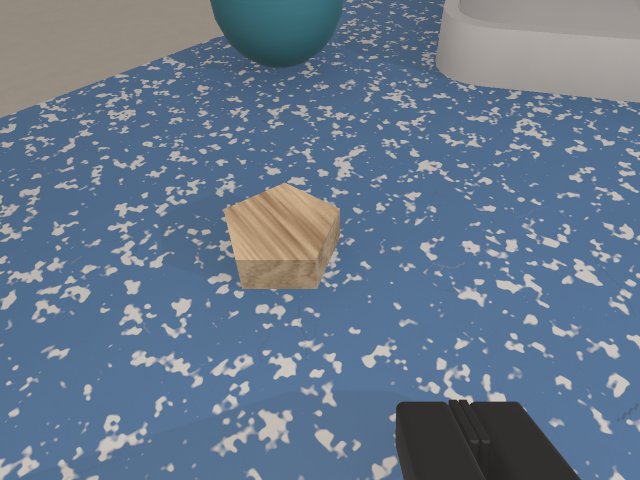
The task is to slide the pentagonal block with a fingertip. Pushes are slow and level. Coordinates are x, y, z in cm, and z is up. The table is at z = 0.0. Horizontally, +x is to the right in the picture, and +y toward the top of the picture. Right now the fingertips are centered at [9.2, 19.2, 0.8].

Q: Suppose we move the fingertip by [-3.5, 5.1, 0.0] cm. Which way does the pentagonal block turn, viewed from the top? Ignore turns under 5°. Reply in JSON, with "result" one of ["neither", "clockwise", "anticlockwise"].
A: {"result": "neither"}

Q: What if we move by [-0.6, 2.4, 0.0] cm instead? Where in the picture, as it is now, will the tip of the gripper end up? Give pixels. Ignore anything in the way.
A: [412, 329]

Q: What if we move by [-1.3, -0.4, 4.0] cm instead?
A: [426, 339]

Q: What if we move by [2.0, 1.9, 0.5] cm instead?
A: [528, 334]

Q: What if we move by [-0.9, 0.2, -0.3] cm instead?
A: [412, 420]
